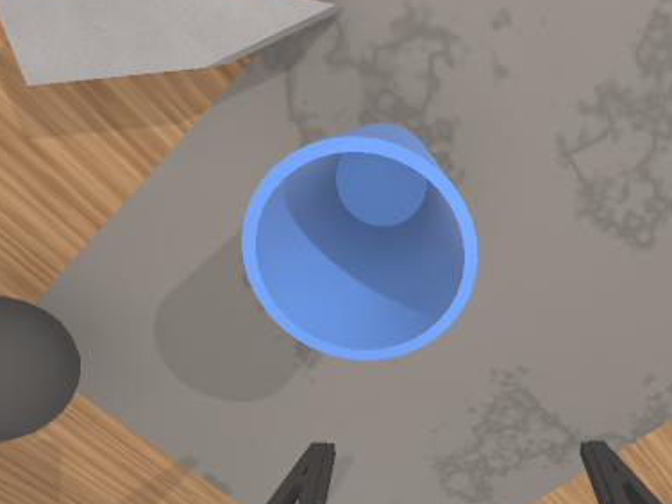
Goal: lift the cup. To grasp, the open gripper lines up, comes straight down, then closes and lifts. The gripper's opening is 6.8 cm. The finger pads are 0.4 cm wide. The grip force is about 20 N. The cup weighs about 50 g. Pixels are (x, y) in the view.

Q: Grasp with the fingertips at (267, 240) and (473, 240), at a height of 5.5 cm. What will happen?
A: It's held firmly, and lifts cleanly.
